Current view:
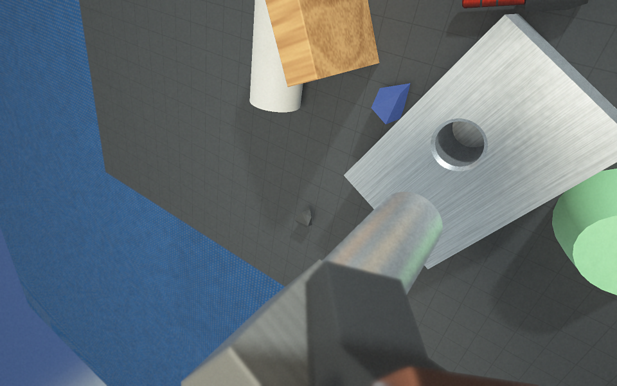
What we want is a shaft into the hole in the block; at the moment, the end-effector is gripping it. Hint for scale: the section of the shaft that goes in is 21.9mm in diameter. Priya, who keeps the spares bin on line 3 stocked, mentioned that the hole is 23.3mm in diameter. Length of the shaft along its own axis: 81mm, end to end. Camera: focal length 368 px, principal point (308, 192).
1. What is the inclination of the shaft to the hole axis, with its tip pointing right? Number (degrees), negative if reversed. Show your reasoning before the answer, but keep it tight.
Tip at (410, 220)
50 mm back along its center line: (336, 313)
If it were straight, that would be at (336, 313)
The difference has a component of 0.0 px left
At about 4.15 px/mm, that's 0.0 / 4.15 = 0.0 mm
Its rear end leans asin(0.0 / 50) = 0° that way
Answer: 0

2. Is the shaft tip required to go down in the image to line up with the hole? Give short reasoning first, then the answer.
Tip at (410, 220), hole at (457, 145)
Gap along the axis ≈ 79.1 mm
Pushed straight in, it lands at (464, 152)
Its miss has a component of 5.6 px down in the image
Scale that way ≈ 1.95 px/mm
Offset = 5.6 / 1.95 = 2.9 mm
Answer: No

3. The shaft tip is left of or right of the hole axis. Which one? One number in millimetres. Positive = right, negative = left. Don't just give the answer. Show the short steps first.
Tip at (410, 220), hole at (457, 145)
Gap along the axis ≈ 79.1 mm
Pushed straight in, it lands at (464, 152)
Its miss has a component of 7.5 px right
Scale that way ≈ 2.13 px/mm
Offset = 7.5 / 2.13 = 3.5 mm
Answer: +3.5

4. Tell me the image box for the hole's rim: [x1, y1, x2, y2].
[434, 122, 483, 167]

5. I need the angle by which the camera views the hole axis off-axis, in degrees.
20 degrees

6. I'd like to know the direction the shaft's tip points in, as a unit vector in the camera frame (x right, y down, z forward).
[0.55, -0.37, 0.75]

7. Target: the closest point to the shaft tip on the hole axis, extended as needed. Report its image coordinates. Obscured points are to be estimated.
(400, 210)
